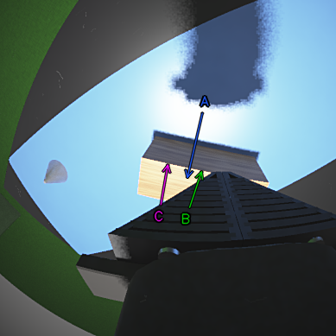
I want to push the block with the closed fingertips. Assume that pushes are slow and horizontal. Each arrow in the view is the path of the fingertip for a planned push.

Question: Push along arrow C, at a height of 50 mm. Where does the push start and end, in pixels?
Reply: From (160, 204) to (167, 165)

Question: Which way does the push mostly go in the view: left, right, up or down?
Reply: up

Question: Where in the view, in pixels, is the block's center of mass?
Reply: (202, 174)

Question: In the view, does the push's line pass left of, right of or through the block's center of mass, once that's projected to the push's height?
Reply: Left of it

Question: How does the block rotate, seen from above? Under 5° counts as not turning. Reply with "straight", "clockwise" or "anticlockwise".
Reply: clockwise
